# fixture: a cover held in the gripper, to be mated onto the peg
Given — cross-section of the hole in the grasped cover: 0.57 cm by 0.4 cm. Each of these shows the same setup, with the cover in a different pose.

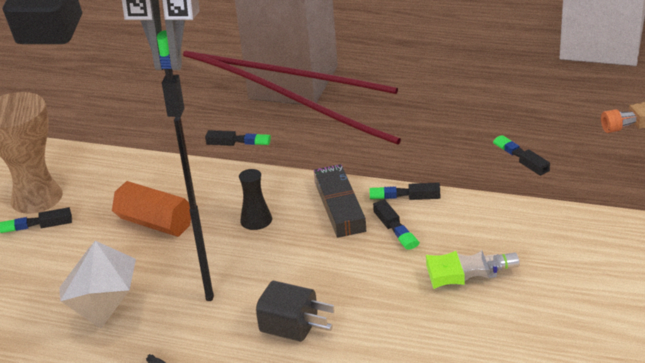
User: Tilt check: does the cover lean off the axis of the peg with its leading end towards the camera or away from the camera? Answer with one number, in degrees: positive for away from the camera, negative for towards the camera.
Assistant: -0.2
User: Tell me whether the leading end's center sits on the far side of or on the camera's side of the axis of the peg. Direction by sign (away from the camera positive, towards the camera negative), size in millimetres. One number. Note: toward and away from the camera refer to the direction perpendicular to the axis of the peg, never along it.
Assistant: 0.0
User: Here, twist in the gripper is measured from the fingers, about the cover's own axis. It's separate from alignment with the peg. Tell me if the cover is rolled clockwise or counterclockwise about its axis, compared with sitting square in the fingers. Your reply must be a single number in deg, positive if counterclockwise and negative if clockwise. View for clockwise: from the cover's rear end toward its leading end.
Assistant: 0.0
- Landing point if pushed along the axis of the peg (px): (177, 118)

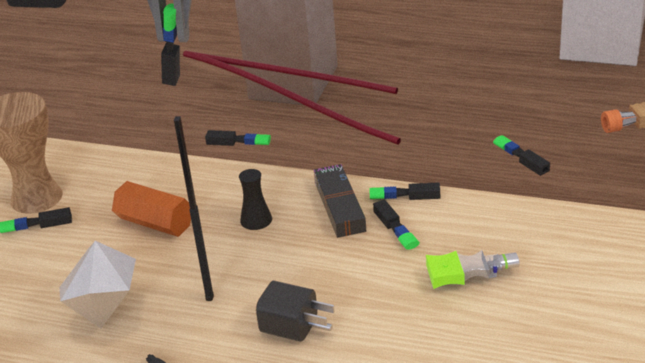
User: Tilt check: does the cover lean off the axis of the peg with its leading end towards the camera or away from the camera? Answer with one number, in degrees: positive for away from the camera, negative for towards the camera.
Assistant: 13.6
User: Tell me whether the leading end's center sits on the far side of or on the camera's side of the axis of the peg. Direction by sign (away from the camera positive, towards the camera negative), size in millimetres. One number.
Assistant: 1.4
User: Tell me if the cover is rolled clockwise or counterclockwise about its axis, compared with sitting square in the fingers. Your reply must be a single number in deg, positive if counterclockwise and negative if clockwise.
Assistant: -1.0
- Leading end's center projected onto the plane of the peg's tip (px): (177, 117)
